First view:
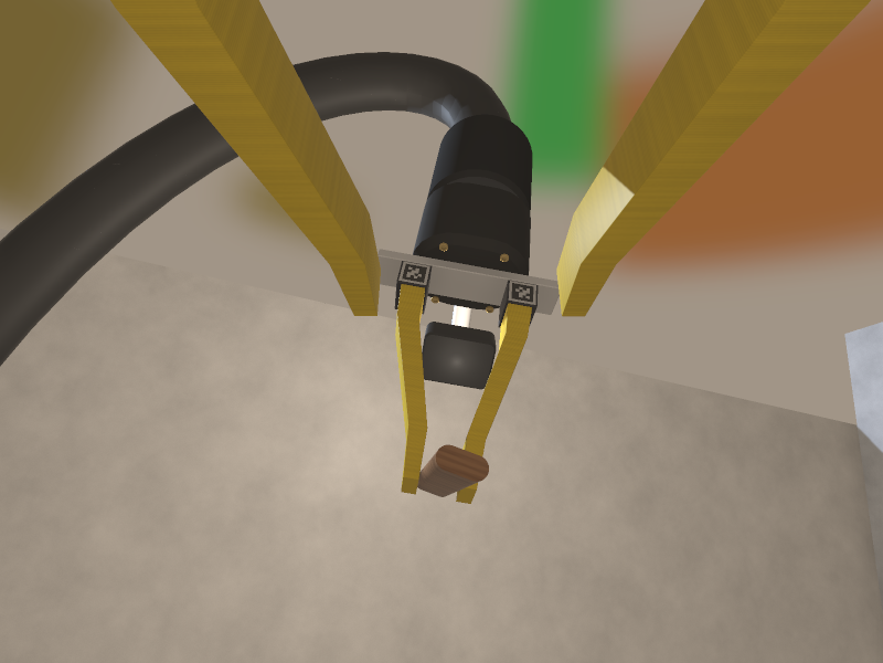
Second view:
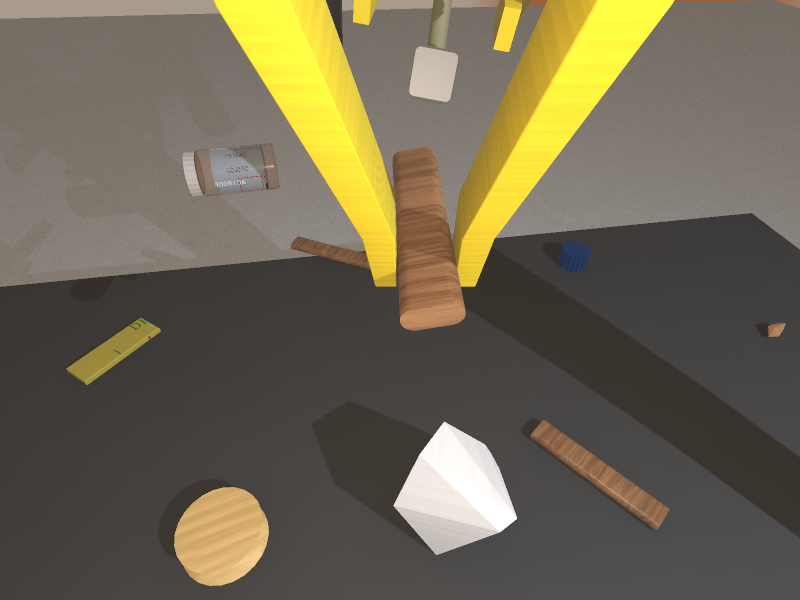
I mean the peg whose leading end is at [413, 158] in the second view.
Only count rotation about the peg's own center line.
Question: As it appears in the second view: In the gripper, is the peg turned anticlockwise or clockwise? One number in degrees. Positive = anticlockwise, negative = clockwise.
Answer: +10
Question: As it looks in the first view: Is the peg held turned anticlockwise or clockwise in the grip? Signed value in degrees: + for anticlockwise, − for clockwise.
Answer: -10
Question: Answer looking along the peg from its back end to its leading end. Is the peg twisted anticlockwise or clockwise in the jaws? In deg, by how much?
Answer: 10° anticlockwise
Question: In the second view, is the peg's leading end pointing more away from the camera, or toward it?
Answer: away
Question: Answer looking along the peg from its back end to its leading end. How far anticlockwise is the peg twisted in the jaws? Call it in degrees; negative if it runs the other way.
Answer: +10
